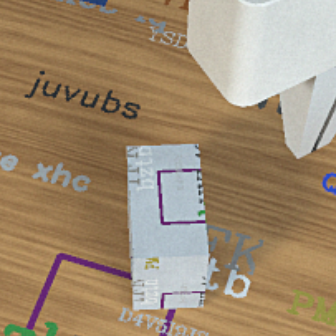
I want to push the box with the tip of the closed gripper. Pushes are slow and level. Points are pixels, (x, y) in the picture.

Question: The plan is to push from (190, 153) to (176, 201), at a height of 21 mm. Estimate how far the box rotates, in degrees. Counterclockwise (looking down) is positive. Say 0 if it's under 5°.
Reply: 0
